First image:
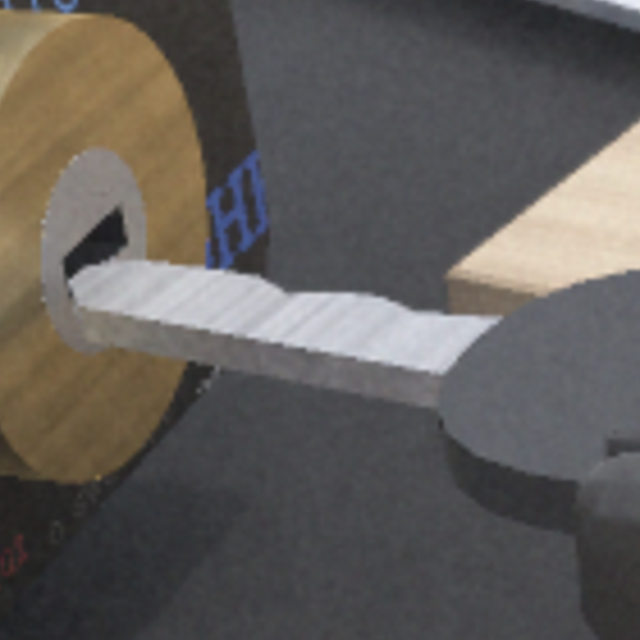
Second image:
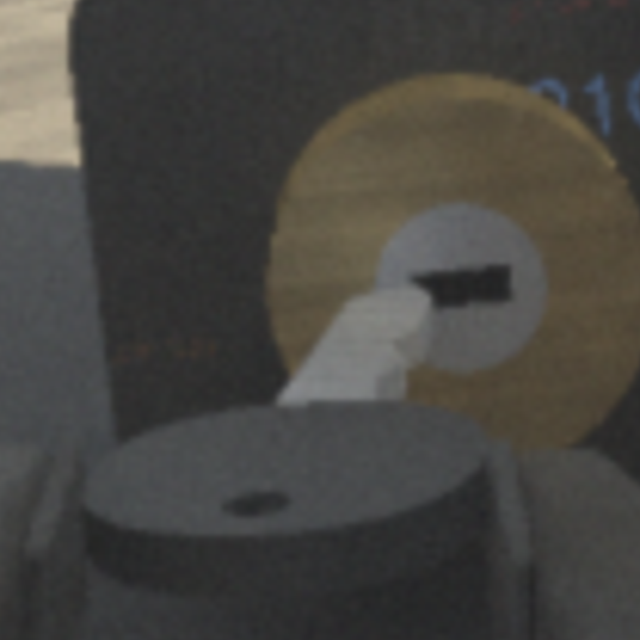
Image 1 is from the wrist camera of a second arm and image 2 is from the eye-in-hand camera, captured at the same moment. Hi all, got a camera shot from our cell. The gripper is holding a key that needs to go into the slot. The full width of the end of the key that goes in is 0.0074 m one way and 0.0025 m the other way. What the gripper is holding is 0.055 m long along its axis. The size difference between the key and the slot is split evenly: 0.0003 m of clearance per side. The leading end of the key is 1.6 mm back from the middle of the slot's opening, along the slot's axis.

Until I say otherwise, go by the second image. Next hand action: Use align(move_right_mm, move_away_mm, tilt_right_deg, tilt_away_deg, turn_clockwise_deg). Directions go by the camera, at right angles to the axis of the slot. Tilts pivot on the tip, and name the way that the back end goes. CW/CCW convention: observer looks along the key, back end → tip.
align(4.5, -0.2, 11, 2, 0)

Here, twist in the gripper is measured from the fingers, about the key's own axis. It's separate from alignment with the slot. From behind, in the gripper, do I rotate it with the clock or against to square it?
with

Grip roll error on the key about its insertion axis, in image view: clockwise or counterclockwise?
counterclockwise
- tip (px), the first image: (83, 290)
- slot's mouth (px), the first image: (95, 251)
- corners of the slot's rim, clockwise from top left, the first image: (60, 258), (119, 202), (128, 244), (70, 301)
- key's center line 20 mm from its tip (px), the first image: (335, 335)
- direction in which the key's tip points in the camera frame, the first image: [-0.84, -0.18, 0.51]
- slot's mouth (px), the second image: (460, 287)
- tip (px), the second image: (405, 303)
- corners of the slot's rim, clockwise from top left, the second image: (408, 274), (509, 263), (513, 301), (412, 312)
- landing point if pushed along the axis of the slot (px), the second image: (404, 297)
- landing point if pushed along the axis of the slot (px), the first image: (62, 288)

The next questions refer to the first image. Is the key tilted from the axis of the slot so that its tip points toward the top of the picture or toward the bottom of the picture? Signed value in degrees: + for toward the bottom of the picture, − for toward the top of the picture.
-4
